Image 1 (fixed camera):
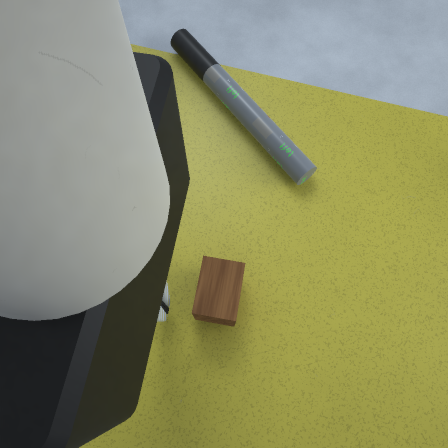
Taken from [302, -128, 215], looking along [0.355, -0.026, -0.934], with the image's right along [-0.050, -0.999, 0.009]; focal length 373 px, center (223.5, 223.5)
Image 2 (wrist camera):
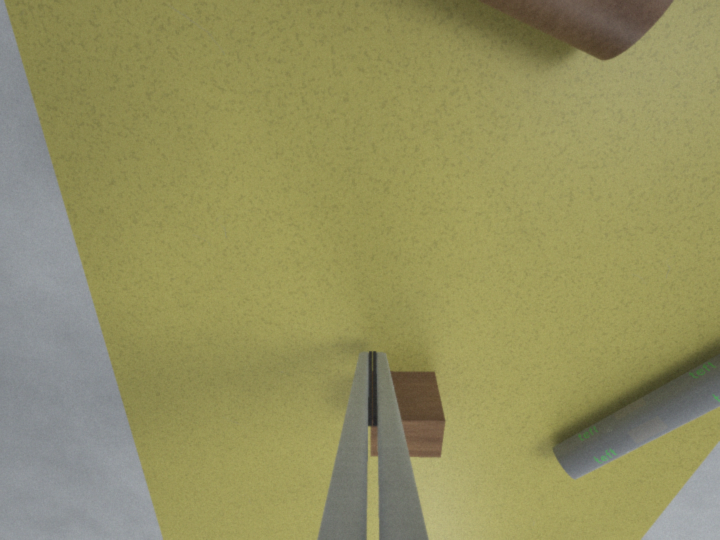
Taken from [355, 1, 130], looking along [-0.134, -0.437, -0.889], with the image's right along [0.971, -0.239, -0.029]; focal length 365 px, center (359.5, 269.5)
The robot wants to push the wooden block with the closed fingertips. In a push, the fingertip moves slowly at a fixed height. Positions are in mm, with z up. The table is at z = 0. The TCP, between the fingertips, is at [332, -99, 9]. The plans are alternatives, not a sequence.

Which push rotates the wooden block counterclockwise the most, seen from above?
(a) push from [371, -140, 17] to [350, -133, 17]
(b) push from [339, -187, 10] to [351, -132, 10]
(b)
